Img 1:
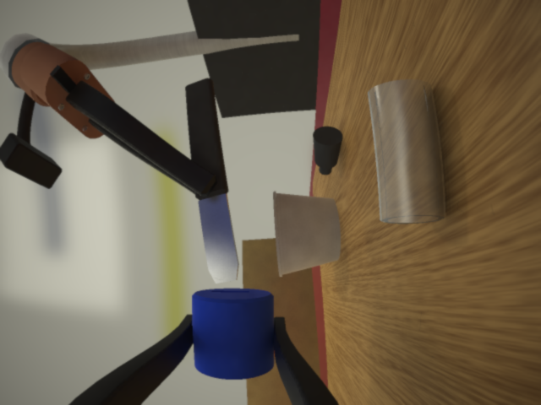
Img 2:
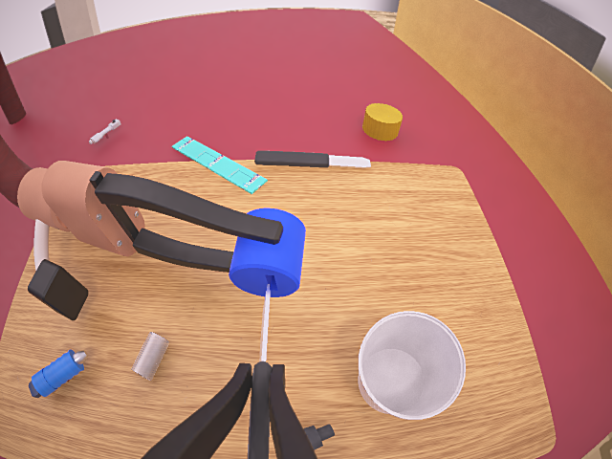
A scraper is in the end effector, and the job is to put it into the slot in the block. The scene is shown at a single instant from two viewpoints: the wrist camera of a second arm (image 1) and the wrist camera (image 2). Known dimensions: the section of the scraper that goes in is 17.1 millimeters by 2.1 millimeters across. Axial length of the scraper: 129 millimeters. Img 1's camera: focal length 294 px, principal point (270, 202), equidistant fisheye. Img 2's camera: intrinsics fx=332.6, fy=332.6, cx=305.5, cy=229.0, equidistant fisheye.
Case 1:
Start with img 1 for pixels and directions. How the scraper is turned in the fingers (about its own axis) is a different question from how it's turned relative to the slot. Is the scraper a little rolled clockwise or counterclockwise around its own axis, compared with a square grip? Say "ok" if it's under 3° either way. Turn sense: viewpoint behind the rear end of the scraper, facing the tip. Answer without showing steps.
Clockwise
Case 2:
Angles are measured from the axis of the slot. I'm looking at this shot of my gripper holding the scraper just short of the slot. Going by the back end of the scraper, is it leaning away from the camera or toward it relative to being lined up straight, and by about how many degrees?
Away from the camera, 7°
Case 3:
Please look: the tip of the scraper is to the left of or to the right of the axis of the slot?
Left
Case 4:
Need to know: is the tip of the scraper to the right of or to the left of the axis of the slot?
Left
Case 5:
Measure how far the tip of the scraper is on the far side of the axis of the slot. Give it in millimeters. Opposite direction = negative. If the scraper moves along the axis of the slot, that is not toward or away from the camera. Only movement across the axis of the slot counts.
-1.4
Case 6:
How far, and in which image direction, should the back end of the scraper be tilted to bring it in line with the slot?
10° to the right
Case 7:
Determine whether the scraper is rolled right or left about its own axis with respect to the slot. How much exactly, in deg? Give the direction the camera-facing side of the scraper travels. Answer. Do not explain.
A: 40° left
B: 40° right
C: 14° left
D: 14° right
C
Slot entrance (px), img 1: (230, 291)
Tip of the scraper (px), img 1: (226, 281)
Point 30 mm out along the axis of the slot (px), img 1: (230, 236)
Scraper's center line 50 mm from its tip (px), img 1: (211, 192)
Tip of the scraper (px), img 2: (267, 290)
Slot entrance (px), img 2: (271, 283)
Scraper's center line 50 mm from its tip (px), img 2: (261, 373)
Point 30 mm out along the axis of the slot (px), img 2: (264, 332)
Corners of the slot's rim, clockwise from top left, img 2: (264, 274), (274, 275), (278, 290), (269, 290)
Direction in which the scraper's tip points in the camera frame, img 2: [-0.01, -0.70, 0.71]
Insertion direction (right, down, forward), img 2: [0.09, -0.82, 0.57]
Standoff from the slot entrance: 5.5 mm
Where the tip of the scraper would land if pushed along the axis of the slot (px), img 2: (268, 281)
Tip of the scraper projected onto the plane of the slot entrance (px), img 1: (226, 292)
